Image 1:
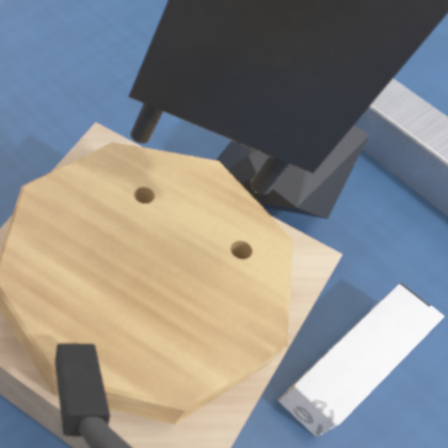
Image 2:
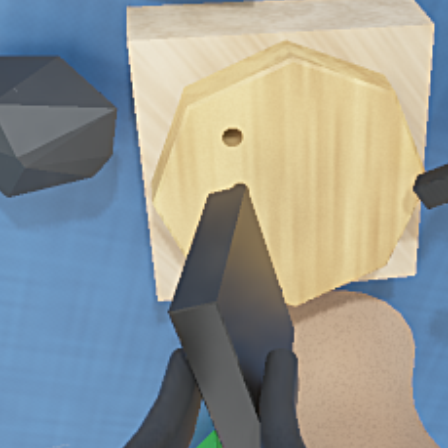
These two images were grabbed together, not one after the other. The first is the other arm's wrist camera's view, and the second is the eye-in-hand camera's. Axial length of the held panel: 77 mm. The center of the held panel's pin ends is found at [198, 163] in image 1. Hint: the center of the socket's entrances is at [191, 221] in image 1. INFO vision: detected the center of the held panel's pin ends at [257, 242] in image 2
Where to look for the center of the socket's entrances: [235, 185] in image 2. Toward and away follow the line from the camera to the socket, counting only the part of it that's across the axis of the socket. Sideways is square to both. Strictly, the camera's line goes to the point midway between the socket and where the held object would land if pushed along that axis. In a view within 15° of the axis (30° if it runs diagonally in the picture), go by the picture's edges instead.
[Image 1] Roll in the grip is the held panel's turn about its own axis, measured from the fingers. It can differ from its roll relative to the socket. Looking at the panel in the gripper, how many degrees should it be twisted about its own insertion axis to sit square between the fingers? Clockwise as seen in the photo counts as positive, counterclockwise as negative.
15.1°

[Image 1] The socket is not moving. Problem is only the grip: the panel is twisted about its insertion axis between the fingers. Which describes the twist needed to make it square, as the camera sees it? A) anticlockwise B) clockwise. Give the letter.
B

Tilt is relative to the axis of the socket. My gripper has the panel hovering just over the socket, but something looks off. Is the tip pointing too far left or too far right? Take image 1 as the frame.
Too far left.

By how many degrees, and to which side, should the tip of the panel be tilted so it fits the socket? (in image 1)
8.7° to the right

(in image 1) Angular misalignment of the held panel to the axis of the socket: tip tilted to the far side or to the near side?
near side

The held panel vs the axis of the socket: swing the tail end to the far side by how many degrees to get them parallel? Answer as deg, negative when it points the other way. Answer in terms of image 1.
-10.2

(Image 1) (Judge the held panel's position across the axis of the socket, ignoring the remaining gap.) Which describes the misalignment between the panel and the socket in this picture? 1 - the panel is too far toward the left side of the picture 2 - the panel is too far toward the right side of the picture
1

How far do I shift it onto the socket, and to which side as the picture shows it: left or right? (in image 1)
3.8 mm to the right

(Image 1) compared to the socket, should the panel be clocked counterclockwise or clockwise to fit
clockwise

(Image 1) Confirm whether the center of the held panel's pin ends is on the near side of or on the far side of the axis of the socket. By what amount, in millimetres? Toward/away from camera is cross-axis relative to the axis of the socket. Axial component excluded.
near side, 2.5 mm
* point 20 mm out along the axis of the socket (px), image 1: [207, 181]
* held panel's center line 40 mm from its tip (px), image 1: [281, 24]
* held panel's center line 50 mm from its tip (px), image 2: [239, 333]
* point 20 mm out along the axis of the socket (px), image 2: [242, 218]
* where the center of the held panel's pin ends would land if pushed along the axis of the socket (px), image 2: [246, 194]
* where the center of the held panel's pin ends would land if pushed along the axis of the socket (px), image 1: [176, 224]
